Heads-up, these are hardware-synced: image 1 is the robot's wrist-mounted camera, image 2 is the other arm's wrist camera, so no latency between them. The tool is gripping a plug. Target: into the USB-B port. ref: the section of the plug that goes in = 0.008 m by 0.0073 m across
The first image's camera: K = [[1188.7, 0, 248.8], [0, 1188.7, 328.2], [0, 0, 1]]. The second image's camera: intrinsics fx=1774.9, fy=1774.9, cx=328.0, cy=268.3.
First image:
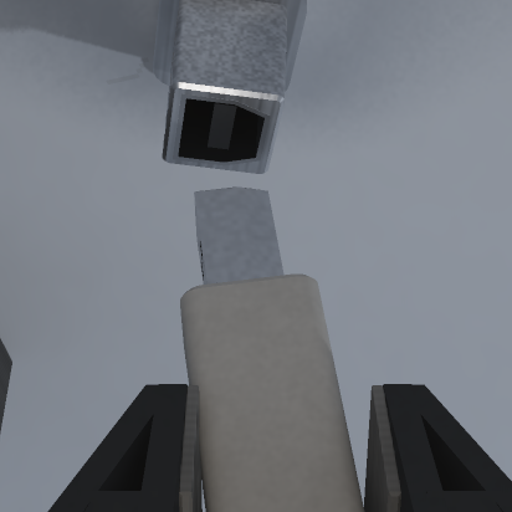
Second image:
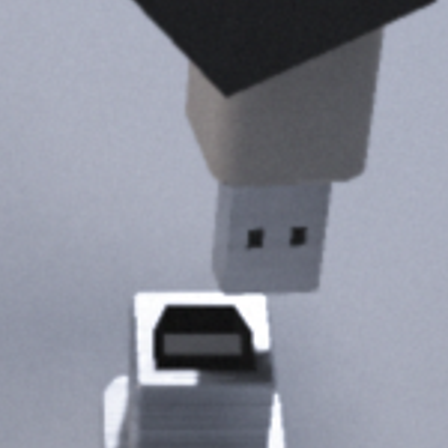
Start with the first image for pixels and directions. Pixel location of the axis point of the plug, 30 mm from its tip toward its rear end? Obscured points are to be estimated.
[277, 486]
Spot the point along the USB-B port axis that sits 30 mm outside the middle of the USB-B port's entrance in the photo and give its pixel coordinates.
[203, 394]
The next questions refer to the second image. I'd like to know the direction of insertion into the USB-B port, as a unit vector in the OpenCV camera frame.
[-0.11, 0.71, 0.69]
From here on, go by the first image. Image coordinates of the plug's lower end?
[231, 210]
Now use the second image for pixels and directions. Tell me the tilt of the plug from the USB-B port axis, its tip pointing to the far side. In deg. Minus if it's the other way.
-10.6
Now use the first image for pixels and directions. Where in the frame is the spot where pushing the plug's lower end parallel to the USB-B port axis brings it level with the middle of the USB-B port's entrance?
[234, 164]
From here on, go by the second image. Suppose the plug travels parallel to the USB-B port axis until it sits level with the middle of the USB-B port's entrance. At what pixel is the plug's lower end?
[254, 321]
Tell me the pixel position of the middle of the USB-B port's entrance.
[203, 337]
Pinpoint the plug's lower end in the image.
[260, 271]
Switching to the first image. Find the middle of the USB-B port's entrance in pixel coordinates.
[221, 133]
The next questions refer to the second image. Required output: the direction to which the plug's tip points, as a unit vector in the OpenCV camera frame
[-0.11, 0.83, 0.55]
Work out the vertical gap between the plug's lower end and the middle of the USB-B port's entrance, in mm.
6.0 mm
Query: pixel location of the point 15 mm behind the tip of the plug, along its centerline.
[276, 112]
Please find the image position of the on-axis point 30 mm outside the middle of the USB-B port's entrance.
[227, 53]
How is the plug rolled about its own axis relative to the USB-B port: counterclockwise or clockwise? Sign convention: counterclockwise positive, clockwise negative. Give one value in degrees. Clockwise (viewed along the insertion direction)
8.1
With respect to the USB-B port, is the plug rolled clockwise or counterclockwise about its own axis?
counterclockwise
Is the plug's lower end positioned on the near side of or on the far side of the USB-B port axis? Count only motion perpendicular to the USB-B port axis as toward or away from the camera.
far side
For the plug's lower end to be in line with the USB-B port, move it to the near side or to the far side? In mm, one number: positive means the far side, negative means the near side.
-2.5
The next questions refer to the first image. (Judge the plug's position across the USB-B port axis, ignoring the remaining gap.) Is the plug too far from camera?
Yes
